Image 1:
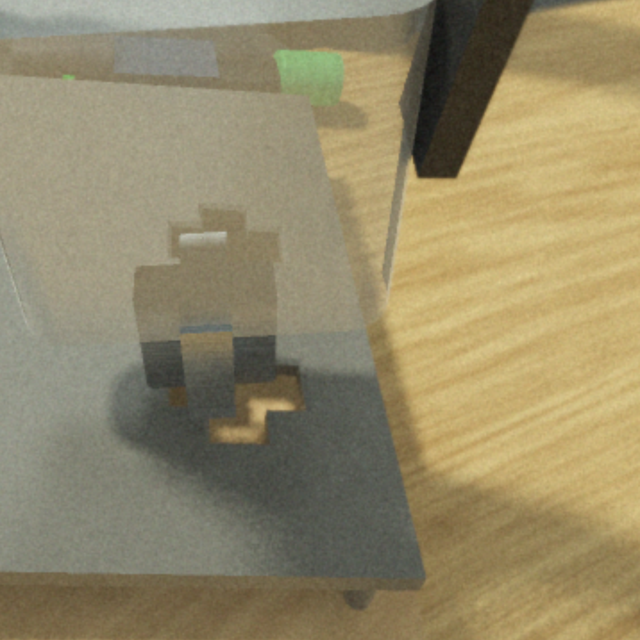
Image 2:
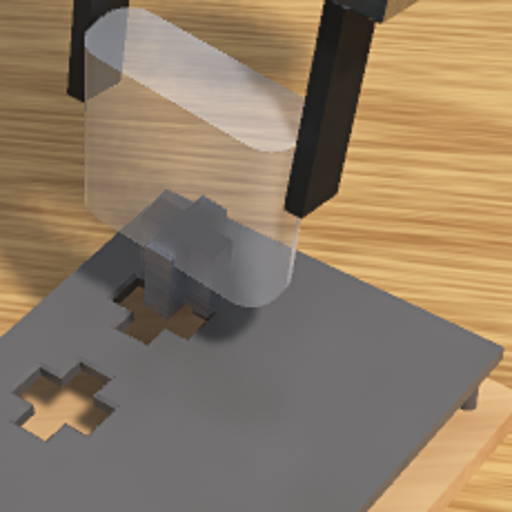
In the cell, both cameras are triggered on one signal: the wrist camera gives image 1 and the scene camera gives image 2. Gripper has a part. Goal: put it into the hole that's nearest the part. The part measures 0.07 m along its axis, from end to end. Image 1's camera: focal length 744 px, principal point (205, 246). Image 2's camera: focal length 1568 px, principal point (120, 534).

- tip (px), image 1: (211, 368)
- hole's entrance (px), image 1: (236, 381)
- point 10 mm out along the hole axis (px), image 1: (243, 347)
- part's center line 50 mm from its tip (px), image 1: (193, 136)
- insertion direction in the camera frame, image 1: [-0.09, 0.74, 0.66]
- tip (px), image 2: (182, 288)
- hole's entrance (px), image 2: (161, 305)
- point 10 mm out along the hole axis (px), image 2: (158, 277)
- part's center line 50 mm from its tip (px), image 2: (193, 145)
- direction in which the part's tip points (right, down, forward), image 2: [-0.02, 0.53, 0.85]
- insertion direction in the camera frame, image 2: [0.10, 0.60, 0.79]
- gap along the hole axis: 6.8 mm
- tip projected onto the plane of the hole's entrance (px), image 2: (184, 307)
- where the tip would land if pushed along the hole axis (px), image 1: (207, 391)

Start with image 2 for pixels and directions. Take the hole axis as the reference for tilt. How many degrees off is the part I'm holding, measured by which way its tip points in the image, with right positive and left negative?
-6°

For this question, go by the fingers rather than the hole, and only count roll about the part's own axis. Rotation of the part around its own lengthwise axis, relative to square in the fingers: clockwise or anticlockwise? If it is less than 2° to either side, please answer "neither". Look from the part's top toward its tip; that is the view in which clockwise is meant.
neither

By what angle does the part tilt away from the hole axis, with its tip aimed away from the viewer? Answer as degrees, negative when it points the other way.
6

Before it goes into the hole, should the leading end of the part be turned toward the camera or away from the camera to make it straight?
toward

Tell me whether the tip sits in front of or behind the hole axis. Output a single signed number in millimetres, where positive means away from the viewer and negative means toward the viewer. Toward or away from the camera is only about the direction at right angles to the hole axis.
-1.8

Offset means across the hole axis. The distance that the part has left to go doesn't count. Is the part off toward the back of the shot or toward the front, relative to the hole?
Toward the front

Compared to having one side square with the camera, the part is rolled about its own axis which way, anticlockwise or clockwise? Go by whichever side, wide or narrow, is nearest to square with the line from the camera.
clockwise
